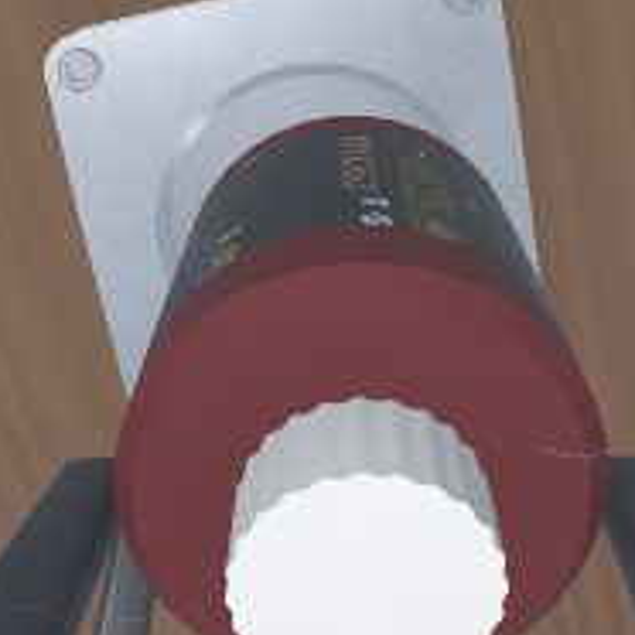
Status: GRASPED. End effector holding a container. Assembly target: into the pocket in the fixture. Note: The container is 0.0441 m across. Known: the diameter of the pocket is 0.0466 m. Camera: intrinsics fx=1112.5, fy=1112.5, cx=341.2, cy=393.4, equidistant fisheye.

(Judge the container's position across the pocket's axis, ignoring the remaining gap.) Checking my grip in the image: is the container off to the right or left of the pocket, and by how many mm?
Right, 3.1 mm
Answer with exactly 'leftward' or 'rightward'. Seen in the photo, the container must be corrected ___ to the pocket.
leftward
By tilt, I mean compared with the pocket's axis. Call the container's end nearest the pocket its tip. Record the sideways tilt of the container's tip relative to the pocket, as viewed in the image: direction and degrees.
Right, 3.8°
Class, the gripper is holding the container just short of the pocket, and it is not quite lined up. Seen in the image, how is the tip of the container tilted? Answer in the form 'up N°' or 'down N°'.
up 3.7°
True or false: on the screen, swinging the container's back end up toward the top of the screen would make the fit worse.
False
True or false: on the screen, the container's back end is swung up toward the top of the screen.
False
